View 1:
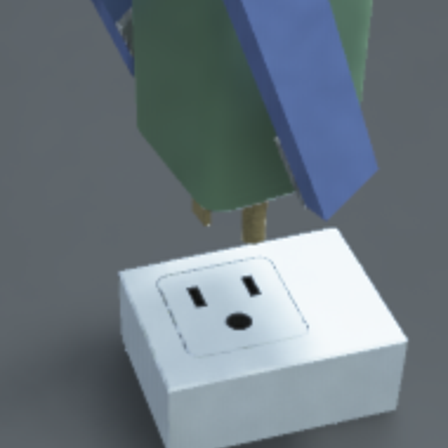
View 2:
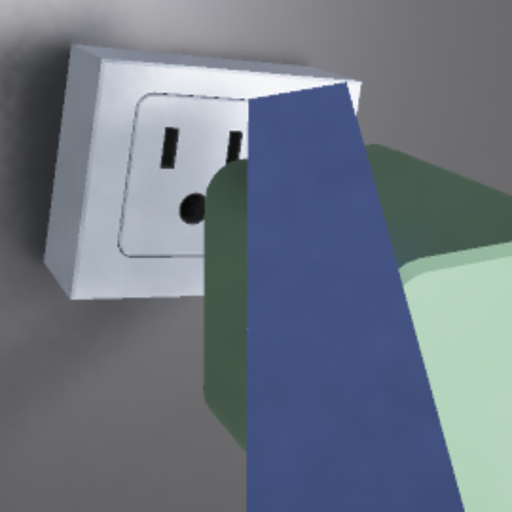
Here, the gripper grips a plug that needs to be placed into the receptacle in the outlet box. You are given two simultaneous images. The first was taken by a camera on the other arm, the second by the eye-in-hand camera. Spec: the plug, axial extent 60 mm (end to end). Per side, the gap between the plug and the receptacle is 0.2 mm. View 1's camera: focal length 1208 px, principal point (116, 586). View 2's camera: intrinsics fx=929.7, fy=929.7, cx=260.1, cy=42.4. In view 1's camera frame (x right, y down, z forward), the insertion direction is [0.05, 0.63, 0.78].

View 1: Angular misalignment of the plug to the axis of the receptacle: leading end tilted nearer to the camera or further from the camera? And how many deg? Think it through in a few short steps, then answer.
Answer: Leading end at (240, 224)
30 mm back along its center line: (244, 84)
If it were straight, that would be at (244, 84)
The difference has a component of 0.0 px nearer to the camera
At about 2.83 px/mm, that's 0.0 / 2.83 = 0.0 mm
Its rear end leans asin(0.0 / 30) = 0° that way
Answer: 0°
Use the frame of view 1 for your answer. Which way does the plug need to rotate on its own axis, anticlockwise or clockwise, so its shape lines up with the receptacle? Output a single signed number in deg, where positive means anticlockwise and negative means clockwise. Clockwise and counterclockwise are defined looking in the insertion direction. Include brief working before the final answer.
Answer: Across its leading end, its midline runs from (208, 233) to (271, 214)
Matched to the receptacle, that would run from (207, 230) to (273, 217)
So it's rolled about 8° anticlockwise
Answer: -8
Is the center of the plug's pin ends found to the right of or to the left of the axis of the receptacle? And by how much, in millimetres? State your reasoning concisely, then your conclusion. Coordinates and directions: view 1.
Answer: Leading end at (240, 224), receptacle at (230, 305)
Gap along the axis ≈ 23.5 mm
Pushed straight in, it lands at (237, 316)
Its miss has a component of 7.0 px to the right
Scale that way ≈ 4.56 px/mm
Offset = 7.0 / 4.56 = 1.5 mm
Answer: right, 1.5 mm
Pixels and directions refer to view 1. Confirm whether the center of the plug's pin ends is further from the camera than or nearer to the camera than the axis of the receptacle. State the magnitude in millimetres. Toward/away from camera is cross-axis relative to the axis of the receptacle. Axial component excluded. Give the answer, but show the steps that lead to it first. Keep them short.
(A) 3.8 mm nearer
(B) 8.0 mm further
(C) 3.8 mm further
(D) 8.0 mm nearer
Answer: View 1: leading end at (240, 224), receptacle at (230, 305)
View 2: leading end at (252, 239), receptacle at (198, 177)
Let g be the gap along the axis, d the offset away from view 1's camera, and s the offset to the right in view 1
s ≈ 1.5 mm
In view 1 it looks 16.1 mm out along the axis: 0.79 g + 0.62 d = 16.1
In view 2 it looks 3.5 mm across the axis (down is positive): -0.99 d - 0.17 s = 3.5
Solving: g = 23.4 mm, d = -3.8 mm
Answer: A
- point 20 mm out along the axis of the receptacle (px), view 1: (232, 227)
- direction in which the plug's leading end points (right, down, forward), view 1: [0.05, 0.63, 0.78]
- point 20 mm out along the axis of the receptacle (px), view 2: (245, 208)
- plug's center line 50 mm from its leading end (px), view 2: (446, 378)
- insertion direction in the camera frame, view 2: [-0.44, -0.12, 0.89]
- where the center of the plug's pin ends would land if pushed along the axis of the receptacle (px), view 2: (196, 199)
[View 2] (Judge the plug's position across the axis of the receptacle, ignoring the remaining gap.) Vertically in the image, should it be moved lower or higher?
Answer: Higher
